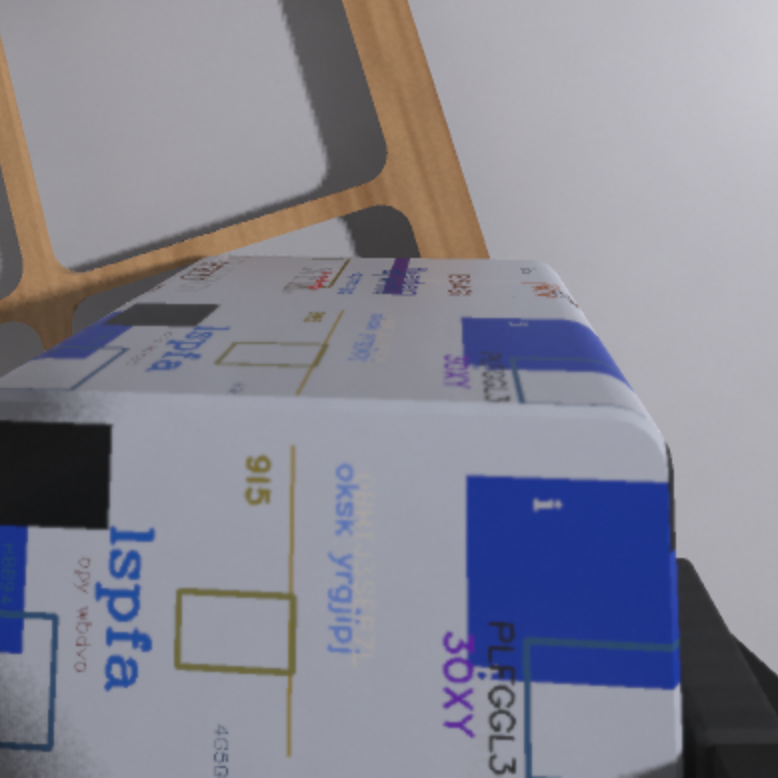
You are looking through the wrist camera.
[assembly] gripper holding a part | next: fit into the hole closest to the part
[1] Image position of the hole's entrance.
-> (280, 434)

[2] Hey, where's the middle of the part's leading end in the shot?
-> (371, 452)

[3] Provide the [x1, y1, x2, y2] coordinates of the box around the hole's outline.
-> [57, 196, 518, 689]

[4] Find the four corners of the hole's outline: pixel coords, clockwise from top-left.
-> (57, 306), (402, 196), (518, 572), (149, 689)

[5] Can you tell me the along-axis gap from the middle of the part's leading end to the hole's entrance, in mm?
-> 4.9 mm

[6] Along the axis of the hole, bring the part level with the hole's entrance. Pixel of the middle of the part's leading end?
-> (373, 437)

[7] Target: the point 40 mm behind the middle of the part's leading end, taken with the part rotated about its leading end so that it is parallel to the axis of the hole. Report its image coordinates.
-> (330, 660)

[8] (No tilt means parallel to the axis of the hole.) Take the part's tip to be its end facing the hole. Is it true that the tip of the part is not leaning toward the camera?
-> No

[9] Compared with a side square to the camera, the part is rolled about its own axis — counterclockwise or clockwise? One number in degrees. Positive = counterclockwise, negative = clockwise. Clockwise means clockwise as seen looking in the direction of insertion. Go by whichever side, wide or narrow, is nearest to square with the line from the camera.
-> 14

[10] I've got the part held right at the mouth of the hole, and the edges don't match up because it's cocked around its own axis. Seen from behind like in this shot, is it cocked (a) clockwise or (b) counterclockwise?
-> a

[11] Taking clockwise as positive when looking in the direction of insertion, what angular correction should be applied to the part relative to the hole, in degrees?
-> -18°

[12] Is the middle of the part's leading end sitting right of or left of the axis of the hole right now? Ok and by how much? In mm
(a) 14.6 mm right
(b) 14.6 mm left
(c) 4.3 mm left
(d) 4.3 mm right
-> a

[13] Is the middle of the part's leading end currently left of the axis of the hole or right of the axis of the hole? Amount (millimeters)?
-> right, 14.6 mm

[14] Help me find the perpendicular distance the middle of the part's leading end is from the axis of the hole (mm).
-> 15.4 mm
